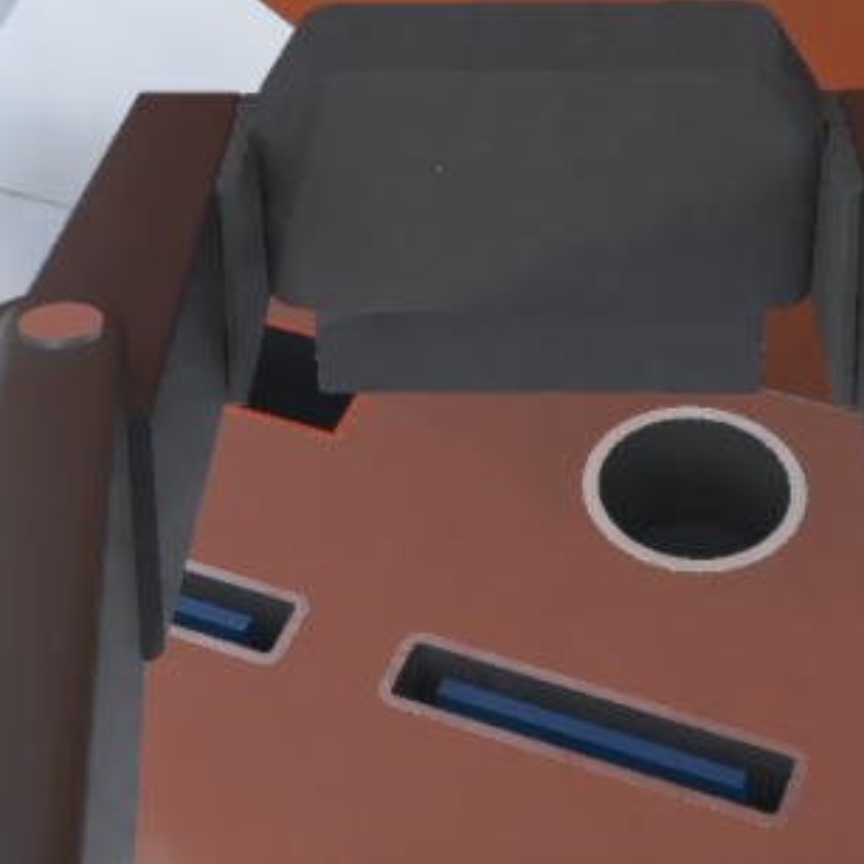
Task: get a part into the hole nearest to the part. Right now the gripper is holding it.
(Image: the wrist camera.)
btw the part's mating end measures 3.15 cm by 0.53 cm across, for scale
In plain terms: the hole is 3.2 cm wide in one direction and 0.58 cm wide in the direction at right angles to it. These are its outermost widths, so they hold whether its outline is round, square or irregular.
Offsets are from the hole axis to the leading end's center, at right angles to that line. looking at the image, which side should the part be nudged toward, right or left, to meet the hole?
right

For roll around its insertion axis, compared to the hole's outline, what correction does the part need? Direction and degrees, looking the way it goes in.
Clockwise 20.4°

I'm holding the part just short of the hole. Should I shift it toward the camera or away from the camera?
I should shift it toward the camera.
